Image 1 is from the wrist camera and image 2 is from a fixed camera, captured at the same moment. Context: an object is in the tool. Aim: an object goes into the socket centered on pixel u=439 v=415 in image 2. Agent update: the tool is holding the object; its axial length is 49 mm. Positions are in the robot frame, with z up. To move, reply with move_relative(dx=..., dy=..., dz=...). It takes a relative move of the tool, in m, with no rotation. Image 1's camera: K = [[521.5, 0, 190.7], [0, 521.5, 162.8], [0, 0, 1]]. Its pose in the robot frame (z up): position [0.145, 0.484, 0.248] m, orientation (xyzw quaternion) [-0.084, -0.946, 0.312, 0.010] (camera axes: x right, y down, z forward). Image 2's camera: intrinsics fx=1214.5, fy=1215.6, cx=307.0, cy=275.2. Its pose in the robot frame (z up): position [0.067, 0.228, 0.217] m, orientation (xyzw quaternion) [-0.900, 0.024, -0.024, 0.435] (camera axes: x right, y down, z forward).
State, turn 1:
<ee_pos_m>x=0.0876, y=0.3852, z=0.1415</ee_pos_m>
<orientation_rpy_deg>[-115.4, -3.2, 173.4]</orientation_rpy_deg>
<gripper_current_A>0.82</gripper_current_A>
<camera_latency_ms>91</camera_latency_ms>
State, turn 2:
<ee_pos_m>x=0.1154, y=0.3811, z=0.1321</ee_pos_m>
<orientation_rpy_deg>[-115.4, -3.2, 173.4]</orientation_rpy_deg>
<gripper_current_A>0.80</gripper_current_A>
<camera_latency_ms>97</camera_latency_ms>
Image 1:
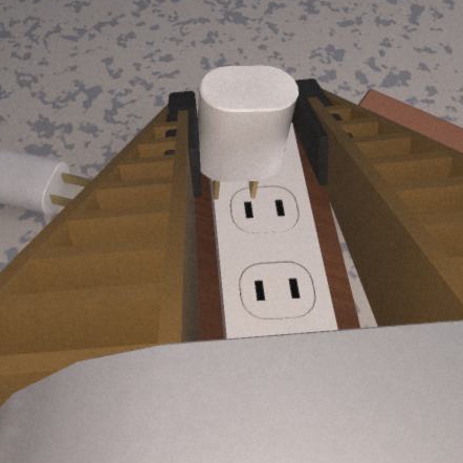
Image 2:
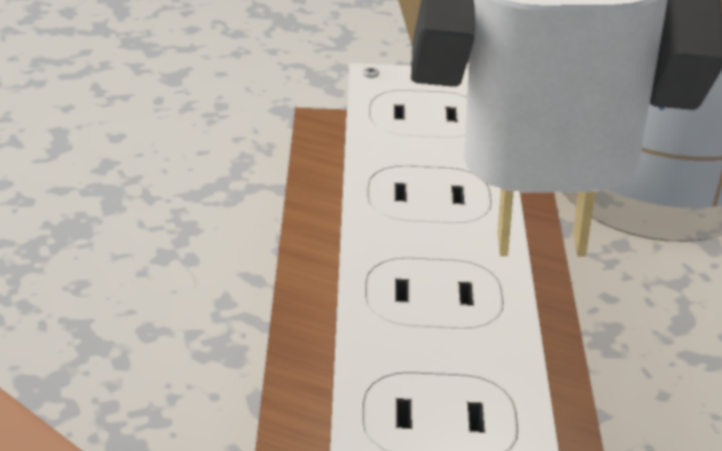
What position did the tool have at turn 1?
x=0.0876, y=0.3852, z=0.1415

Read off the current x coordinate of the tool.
0.1154
